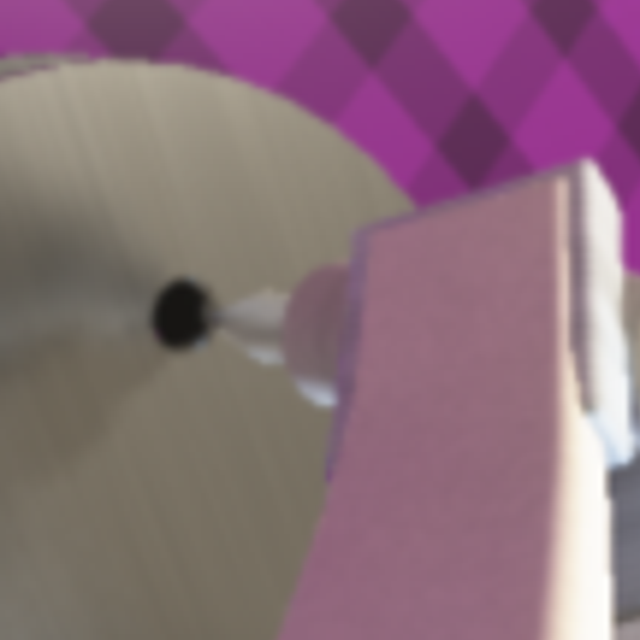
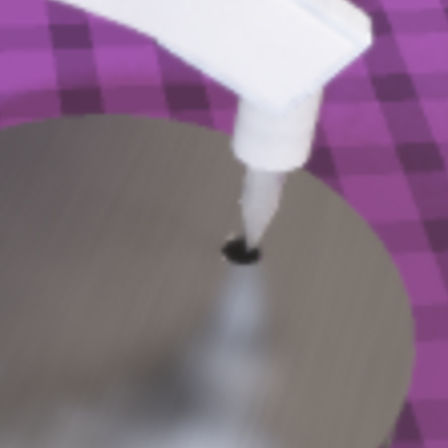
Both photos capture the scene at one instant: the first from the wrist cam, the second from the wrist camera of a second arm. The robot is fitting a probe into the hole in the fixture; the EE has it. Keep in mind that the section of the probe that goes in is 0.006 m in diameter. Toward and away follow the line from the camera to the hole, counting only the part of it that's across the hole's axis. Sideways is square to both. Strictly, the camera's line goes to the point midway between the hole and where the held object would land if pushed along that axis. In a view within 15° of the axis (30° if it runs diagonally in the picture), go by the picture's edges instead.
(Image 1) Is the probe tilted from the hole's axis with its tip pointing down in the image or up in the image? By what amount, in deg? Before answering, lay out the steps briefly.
Tip at (209, 319)
50 mm back along its center line: (610, 358)
If it were straight, that would be at (630, 423)
The difference has a component of 58.5 px up in the image
At about 14.19 px/mm, that's 58.5 / 14.19 = 4.1 mm
Its rear end leans asin(4.1 / 50) = 5° that way, so its tip points down in the image
Answer: down, 5°
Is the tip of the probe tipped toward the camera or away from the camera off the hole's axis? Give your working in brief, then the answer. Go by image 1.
Tip at (209, 319)
50 mm back along its center line: (610, 358)
If it were straight, that would be at (630, 423)
The difference has a component of 31.3 px toward the camera
At about 9.39 px/mm, that's 31.3 / 9.39 = 3.3 mm
Its rear end leans asin(3.3 / 50) = 4° that way, so its tip points away from the camera
Answer: away
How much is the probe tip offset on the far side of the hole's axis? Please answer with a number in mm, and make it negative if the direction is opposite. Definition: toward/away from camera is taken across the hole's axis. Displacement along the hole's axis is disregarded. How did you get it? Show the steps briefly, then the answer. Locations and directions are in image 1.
Image 1: tip at (209, 319), hole at (185, 316)
Image 2: tip at (250, 248), hole at (242, 249)
Let g be the gap along the axis, d the offset away from image 1's camera, and s the offset downward in image 1
s ≈ -0.3 mm
In image 1 it looks 2.1 mm out along the axis: 0.59 g + 0.81 d = 2.1
In image 2 it looks 0.3 mm out along the axis: 0.73 g - 0.52 d - 0.46 s = 0.3
Solving: g = 1.4 mm, d = 1.6 mm
Answer: 1.6
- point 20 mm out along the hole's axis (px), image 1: (325, 354)
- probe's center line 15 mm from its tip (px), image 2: (265, 172)
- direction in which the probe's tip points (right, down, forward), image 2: [-0.05, 0.69, 0.72]
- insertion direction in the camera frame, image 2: [-0.02, 0.62, 0.79]
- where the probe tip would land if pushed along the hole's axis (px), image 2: (249, 254)
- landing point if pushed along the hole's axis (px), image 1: (200, 316)
